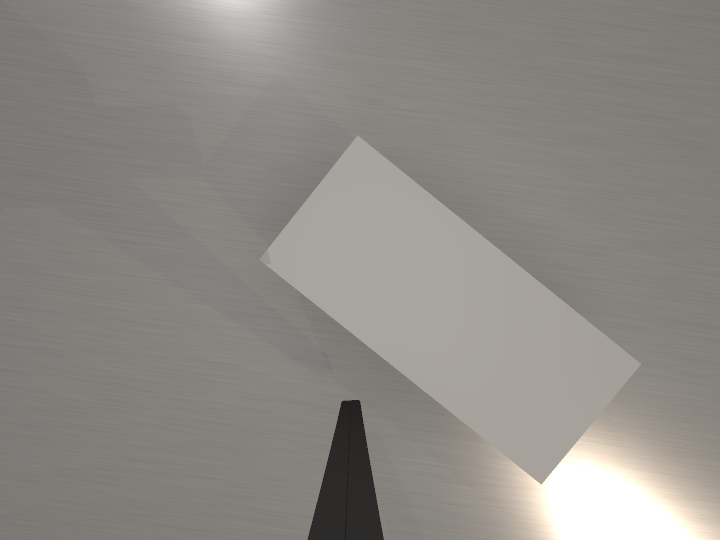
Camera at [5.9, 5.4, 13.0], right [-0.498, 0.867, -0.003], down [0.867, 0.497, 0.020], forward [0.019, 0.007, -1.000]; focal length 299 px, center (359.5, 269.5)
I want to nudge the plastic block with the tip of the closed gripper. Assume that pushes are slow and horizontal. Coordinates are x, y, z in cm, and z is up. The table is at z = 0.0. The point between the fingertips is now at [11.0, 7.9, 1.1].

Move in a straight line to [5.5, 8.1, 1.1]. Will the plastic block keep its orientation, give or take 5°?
No.

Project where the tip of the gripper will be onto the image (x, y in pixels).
[424, 288]
